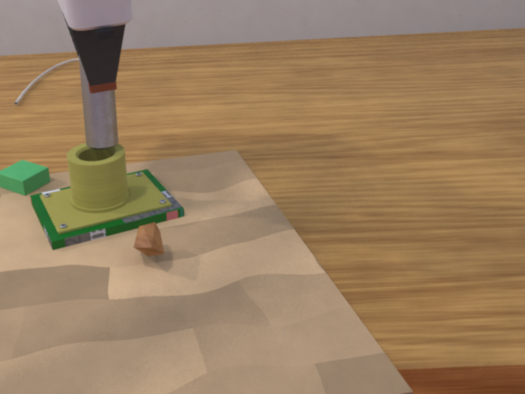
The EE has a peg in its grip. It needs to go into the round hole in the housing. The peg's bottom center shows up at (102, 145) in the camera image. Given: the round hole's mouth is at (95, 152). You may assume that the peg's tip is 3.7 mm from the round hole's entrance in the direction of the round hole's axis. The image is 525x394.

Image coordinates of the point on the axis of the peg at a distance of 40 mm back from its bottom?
(98, 97)

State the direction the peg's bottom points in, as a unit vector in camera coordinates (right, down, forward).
[0.04, 0.95, 0.32]

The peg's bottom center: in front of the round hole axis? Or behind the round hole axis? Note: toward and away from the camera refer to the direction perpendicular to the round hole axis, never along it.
behind

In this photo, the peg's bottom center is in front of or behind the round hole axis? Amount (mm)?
behind, 5 mm

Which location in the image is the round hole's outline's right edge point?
(113, 150)

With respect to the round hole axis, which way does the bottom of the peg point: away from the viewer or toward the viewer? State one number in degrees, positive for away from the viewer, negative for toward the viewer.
-5.6

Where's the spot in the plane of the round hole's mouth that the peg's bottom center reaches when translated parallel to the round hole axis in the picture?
(102, 149)
